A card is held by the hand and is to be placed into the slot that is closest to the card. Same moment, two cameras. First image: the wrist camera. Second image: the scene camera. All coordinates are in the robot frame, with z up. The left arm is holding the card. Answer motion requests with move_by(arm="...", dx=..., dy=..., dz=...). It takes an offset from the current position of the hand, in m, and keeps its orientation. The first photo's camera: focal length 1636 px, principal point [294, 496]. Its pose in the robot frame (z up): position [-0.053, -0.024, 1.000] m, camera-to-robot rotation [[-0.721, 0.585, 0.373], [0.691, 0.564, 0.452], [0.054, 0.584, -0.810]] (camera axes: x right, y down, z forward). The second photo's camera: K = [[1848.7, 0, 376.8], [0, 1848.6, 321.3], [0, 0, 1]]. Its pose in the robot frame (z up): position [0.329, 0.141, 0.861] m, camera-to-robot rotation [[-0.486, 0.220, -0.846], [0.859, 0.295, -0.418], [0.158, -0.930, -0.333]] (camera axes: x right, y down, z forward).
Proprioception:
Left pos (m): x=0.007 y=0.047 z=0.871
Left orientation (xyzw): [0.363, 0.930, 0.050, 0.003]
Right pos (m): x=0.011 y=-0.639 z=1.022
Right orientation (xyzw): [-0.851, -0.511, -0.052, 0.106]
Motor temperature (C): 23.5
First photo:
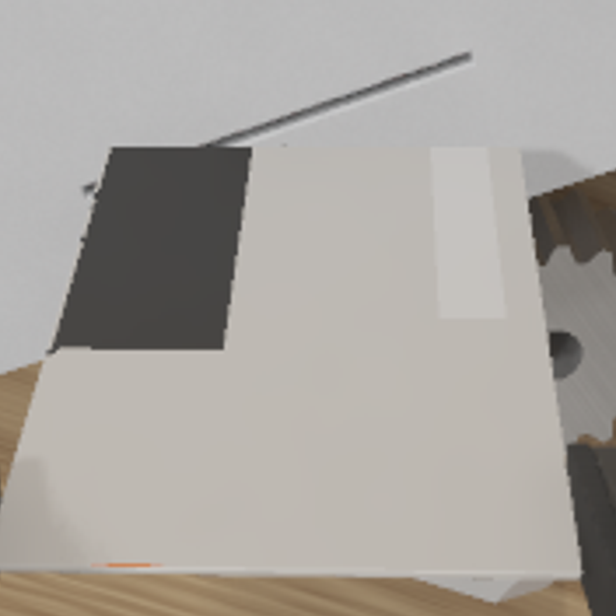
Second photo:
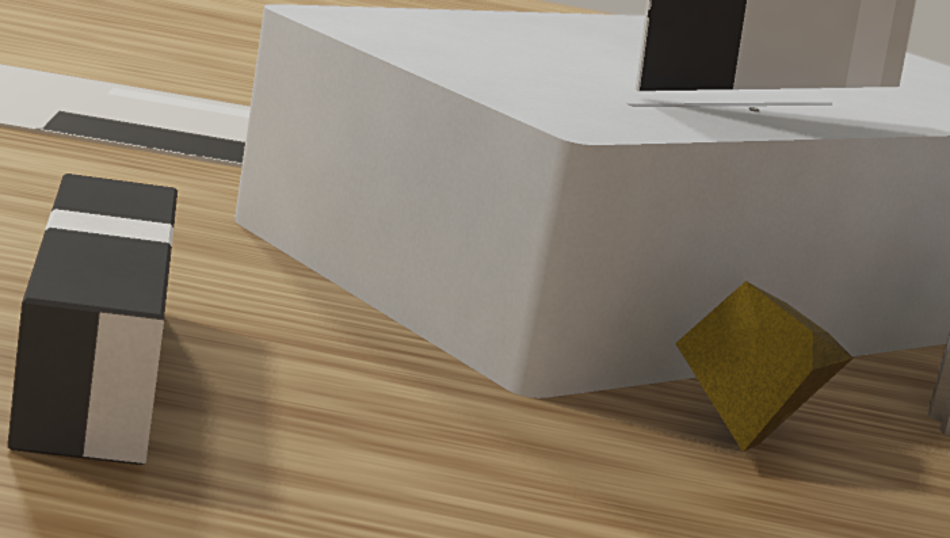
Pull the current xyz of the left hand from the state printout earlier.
x=0.007 y=0.047 z=0.871
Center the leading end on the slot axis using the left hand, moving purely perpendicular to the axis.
move_by(arm="left", dx=0.002, dy=-0.004, dz=0.000)
